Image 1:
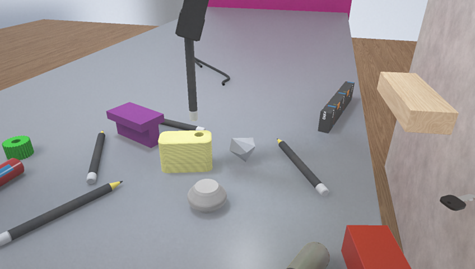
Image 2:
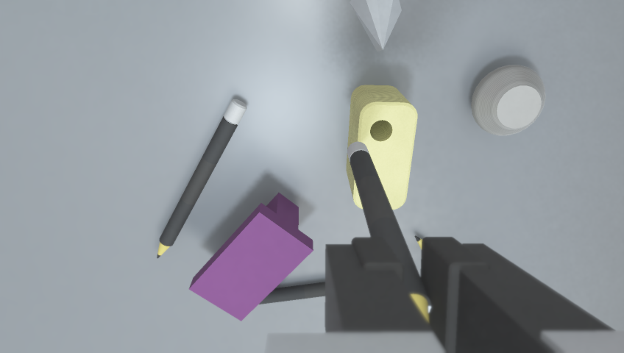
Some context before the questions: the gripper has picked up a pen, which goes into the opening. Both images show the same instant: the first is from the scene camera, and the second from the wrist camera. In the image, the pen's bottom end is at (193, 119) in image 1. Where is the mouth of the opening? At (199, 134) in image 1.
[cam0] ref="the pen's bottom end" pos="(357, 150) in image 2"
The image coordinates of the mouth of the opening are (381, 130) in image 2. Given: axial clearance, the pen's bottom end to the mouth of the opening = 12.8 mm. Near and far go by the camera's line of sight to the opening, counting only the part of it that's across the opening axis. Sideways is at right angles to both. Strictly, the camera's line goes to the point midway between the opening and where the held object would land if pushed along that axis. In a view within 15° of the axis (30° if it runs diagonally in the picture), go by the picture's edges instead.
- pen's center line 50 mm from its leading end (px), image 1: (191, 78)
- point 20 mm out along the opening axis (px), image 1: (198, 118)
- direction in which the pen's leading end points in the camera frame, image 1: [0.00, 0.88, 0.48]
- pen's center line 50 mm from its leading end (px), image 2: (373, 198)
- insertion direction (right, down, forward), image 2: [-0.01, -0.42, 0.91]
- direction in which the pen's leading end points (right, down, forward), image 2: [-0.01, -0.42, 0.91]
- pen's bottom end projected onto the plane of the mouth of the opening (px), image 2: (354, 141)
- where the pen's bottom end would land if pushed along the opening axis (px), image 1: (194, 129)
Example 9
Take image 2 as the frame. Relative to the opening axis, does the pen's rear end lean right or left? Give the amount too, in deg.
0°
